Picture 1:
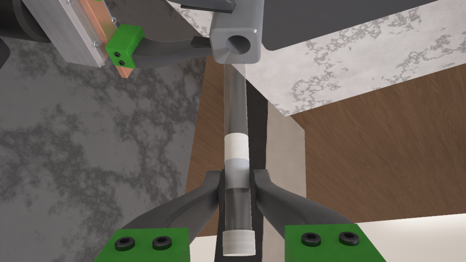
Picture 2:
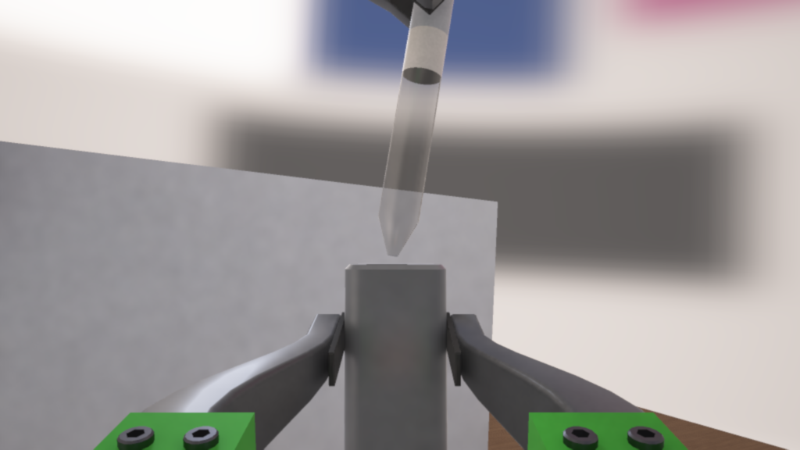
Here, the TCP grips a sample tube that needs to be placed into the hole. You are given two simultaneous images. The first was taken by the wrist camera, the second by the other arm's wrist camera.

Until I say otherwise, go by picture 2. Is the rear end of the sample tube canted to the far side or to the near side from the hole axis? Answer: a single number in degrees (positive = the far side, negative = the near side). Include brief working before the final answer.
If it were straight, the sample tube would be seen about 90° from end-on
It's seen about 96° from end-on
Its rear end leans 96 - 90 = 6° to the far side, so its leading end points to the near side
Answer: +6
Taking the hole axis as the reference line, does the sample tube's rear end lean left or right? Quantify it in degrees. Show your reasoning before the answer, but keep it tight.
Leading end at (392, 255)
50 mm back along its center line: (420, 83)
If it were straight, that would be at (392, 74)
The difference has a component of 28.4 px right
At about 3.56 px/mm, that's 28.4 / 3.56 = 8.0 mm
Its rear end leans asin(8.0 / 50) = 9° that way, so its leading end points left
Answer: 9 degrees right
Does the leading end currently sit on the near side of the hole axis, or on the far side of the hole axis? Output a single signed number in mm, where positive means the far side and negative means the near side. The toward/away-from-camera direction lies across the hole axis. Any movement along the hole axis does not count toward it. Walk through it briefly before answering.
Picture 2: leading end at (392, 255), hole at (387, 264)
Picture 1: leading end at (234, 50), hole at (238, 45)
Let g be the gap along the axis, d the offset away from picture 2's camera, and s the offset to the right in picture 2
s ≈ 1.4 mm
In picture 2 it looks 2.3 mm out along the axis: 1.0 g + 0.01 d = 2.3
In picture 1 it looks -1.8 mm across the axis (right is positive): 0.98 d + 0.2 s = -1.8
Solving: g = 2.3 mm, d = -2.1 mm
Answer: -2.1
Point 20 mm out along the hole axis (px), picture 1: (234, 72)
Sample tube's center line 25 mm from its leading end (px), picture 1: (235, 89)
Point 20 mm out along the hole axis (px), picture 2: (387, 191)
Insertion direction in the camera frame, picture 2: [0.00, 1.00, -0.06]
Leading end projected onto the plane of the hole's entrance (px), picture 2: (392, 264)
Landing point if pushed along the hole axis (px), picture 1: (234, 47)
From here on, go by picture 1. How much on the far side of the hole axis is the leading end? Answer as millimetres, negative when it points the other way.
+1.8
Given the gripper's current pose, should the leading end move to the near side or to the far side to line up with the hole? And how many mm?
1.8 mm to the near side
